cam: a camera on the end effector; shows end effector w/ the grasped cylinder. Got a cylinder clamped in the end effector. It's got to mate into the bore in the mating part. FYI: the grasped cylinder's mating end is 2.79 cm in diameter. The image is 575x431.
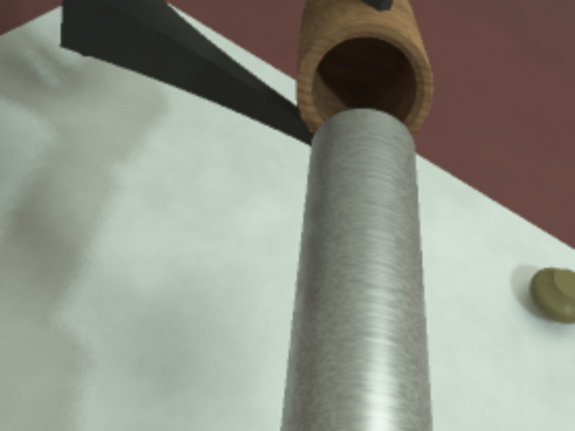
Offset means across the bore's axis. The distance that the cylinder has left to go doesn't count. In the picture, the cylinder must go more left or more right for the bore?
More right

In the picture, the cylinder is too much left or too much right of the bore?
Too much left

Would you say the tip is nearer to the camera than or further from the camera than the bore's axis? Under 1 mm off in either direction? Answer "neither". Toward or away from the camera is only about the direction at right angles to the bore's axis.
further

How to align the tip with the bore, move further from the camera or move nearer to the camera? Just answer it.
nearer

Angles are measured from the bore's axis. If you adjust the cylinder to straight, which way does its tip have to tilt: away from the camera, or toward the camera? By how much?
Away from the camera, 8 degrees

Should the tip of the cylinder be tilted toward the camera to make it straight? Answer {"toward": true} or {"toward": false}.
{"toward": false}

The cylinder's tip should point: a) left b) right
a

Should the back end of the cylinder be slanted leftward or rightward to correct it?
It should be slanted rightward.

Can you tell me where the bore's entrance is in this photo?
(364, 93)

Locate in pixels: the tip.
(363, 150)

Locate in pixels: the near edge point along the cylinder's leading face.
(358, 111)

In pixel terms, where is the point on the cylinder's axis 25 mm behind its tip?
(361, 212)

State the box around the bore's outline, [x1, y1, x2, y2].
[311, 39, 417, 142]

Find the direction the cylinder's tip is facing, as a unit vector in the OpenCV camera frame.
[0.01, -0.76, 0.65]

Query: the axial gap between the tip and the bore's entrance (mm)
15.5

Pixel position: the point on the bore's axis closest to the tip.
(367, 117)

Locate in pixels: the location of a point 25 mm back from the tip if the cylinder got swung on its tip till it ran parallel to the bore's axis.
(367, 199)

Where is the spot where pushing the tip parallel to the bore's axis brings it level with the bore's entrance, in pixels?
(360, 124)

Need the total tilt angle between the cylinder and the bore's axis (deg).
9
